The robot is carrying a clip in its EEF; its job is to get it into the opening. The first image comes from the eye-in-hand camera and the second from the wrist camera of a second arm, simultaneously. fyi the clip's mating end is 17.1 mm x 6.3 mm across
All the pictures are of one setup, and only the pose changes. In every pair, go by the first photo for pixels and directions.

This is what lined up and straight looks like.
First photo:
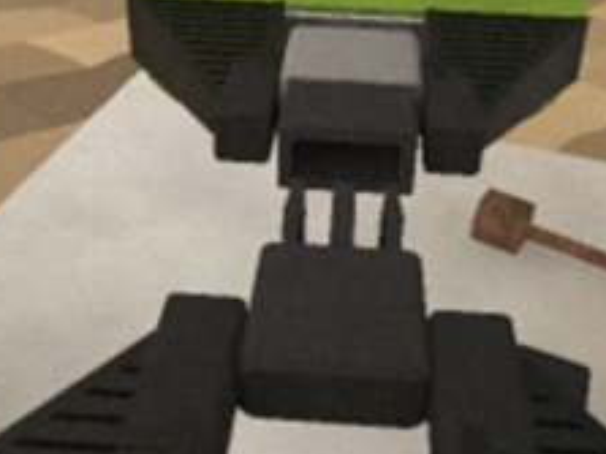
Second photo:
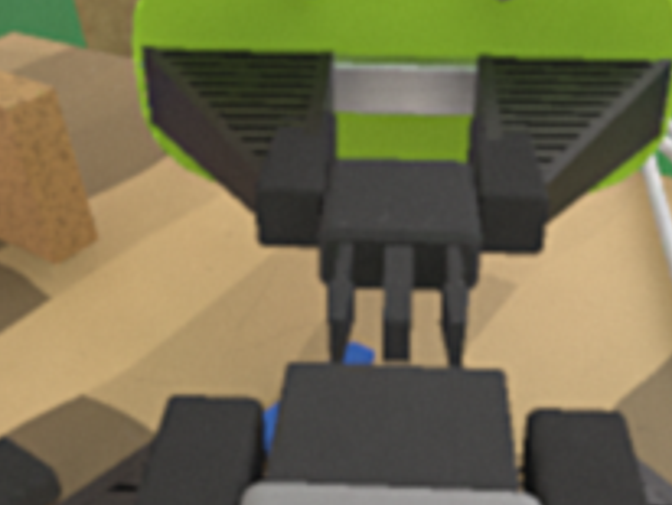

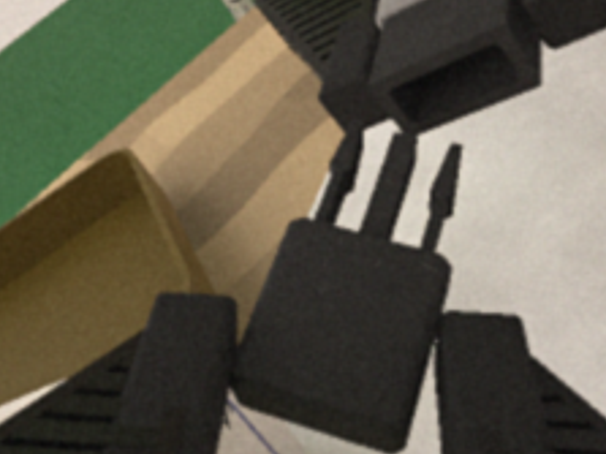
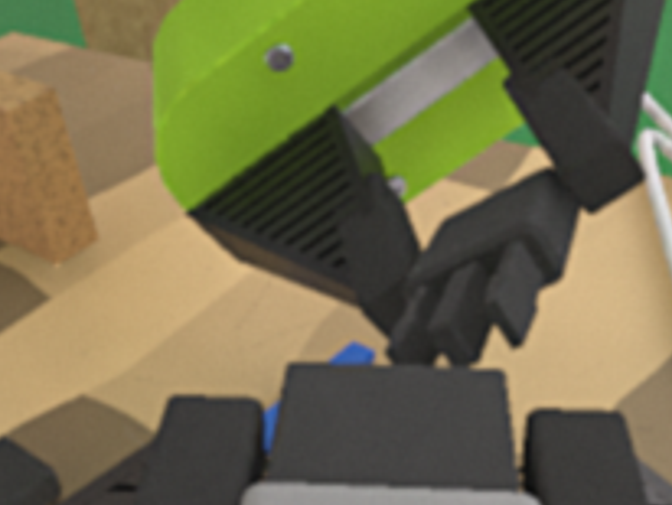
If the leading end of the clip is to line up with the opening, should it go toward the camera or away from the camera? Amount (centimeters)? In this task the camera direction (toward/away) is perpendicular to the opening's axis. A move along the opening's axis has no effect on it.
toward, 0.3 cm
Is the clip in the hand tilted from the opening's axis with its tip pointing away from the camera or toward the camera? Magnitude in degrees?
toward, 13 deg
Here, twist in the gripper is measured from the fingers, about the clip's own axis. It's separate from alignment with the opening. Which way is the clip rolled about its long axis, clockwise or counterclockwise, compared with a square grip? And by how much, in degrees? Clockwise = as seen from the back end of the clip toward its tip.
counterclockwise, 3 deg
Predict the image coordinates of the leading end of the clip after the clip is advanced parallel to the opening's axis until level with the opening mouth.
(413, 99)
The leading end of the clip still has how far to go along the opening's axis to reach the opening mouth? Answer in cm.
1.0 cm

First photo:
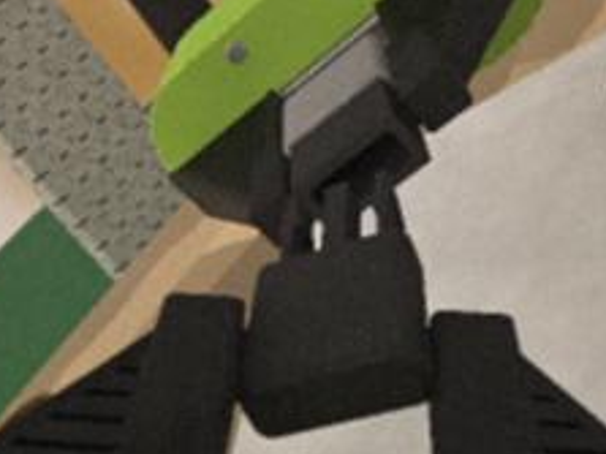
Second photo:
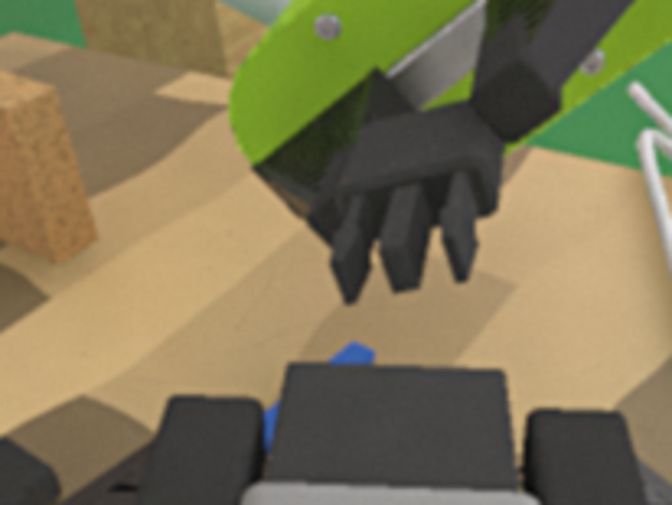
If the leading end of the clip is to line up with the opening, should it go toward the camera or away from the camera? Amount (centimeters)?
away, 0.5 cm
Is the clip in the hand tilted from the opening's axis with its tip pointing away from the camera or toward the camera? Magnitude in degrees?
toward, 4 deg
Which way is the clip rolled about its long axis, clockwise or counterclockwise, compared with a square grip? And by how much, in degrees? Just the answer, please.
counterclockwise, 23 deg
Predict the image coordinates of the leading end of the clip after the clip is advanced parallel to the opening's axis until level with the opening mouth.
(338, 151)
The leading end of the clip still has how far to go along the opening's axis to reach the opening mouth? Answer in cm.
1.7 cm

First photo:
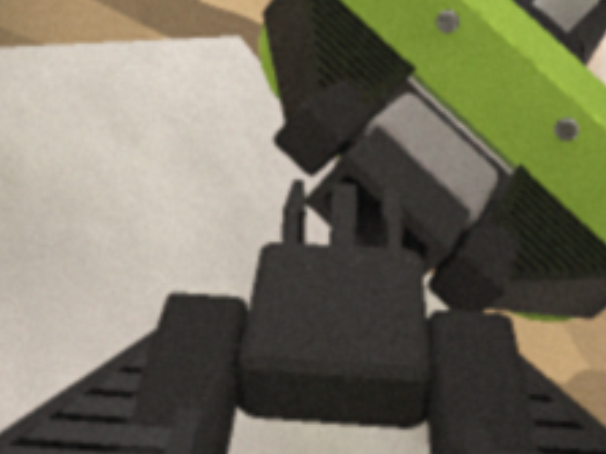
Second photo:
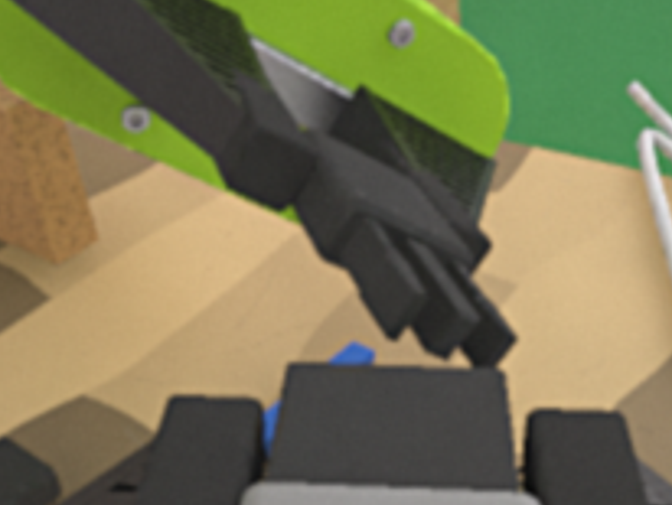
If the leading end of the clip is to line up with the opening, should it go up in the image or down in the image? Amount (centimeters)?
down, 0.7 cm
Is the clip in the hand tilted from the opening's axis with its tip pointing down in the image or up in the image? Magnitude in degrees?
up, 13 deg
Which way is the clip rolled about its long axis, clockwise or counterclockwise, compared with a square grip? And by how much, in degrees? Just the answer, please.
0 deg
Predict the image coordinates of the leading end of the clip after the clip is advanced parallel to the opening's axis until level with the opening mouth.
(360, 183)
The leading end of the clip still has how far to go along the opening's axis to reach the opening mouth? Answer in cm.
0.8 cm

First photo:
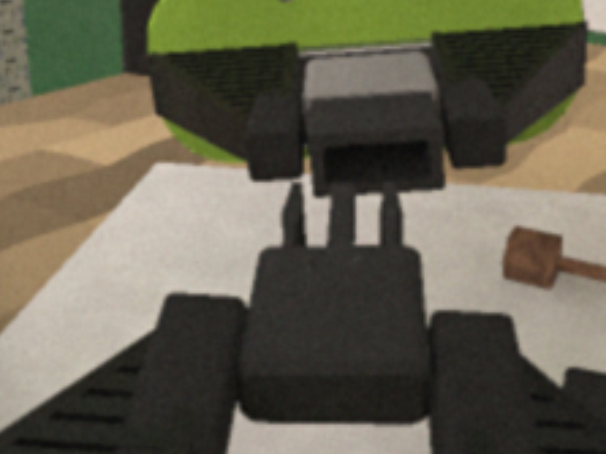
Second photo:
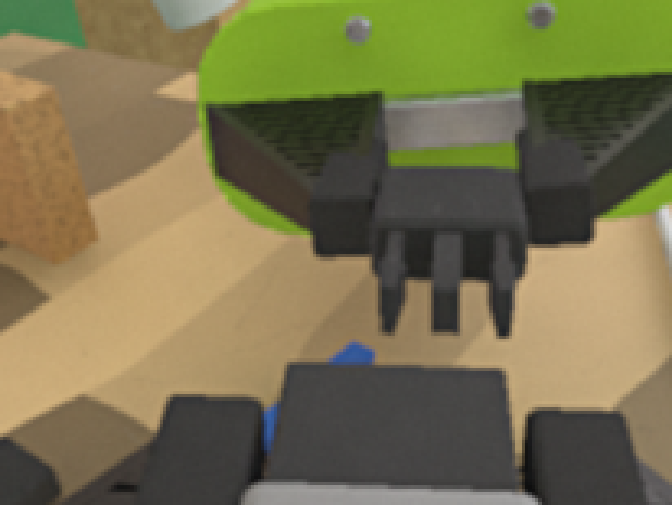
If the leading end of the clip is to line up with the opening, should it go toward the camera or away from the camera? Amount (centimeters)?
away, 0.1 cm
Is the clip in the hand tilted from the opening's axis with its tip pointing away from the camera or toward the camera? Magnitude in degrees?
toward, 7 deg
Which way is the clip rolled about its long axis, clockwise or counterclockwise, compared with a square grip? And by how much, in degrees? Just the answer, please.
counterclockwise, 5 deg
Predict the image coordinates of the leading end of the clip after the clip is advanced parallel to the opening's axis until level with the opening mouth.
(342, 158)
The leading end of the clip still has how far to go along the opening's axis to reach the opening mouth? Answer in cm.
1.6 cm

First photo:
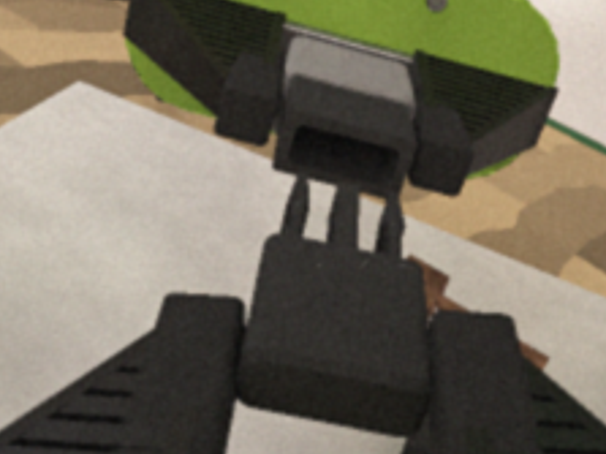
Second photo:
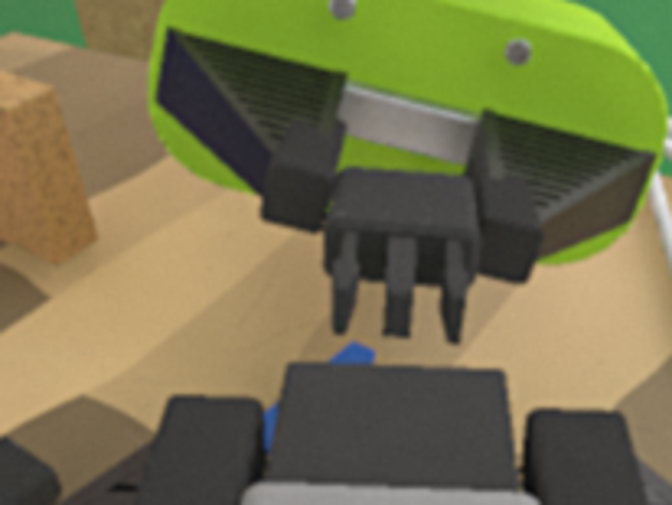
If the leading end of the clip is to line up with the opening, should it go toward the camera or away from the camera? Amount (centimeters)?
0.0 cm
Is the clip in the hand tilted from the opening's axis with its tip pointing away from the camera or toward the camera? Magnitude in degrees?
toward, 6 deg
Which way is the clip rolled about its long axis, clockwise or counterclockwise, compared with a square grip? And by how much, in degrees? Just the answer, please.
clockwise, 10 deg
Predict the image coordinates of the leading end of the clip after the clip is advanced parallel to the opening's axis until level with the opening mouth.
(343, 155)
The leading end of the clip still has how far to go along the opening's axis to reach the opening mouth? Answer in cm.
1.7 cm
